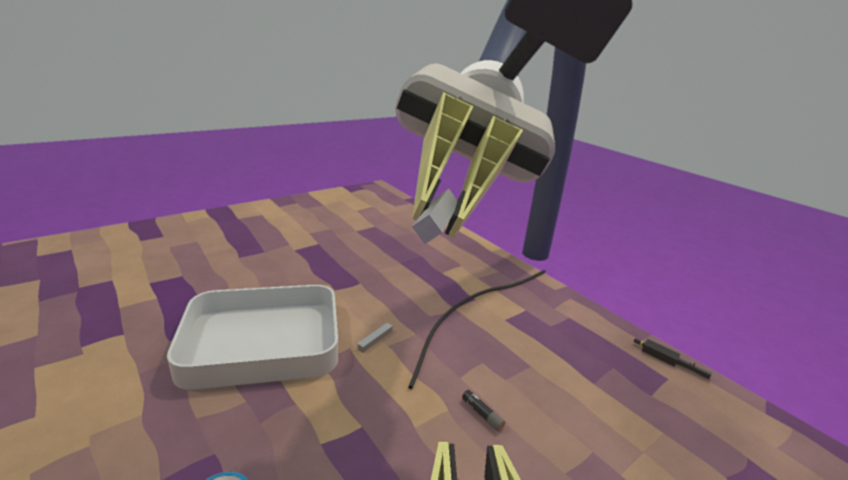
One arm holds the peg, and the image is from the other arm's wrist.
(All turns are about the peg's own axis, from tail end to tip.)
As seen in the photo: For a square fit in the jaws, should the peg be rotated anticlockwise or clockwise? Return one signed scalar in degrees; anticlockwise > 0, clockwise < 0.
29
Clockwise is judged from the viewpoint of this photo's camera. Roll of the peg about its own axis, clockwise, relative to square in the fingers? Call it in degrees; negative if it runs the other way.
29
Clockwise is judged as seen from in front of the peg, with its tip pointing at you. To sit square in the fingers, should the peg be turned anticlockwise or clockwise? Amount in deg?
anticlockwise, 29°
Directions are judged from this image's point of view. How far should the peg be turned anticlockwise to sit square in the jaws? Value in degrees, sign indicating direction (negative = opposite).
29
